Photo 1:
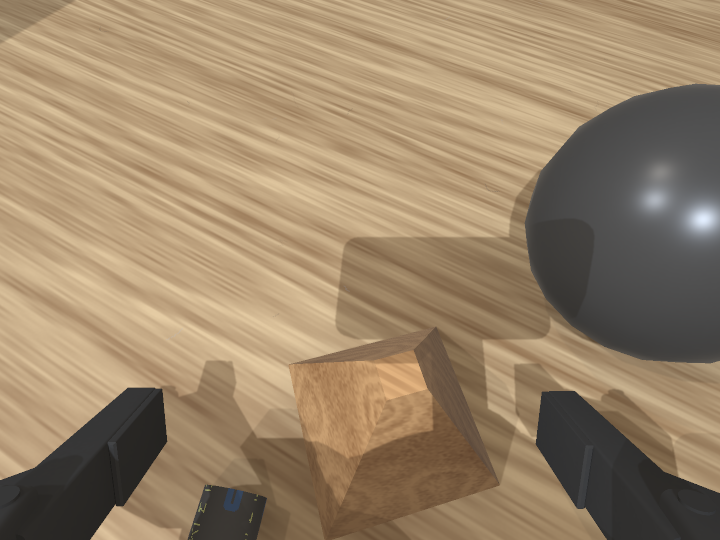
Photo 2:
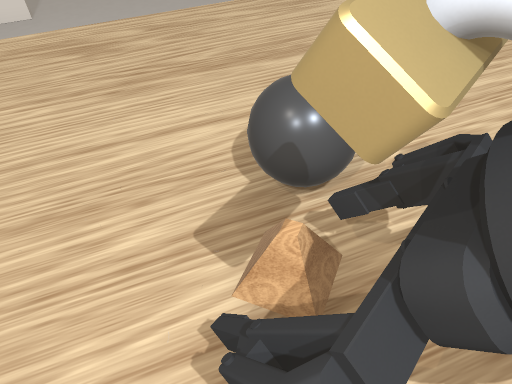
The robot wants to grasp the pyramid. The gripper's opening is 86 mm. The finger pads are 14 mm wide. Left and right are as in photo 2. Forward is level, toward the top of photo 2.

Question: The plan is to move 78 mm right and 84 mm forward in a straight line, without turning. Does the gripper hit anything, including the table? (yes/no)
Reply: yes
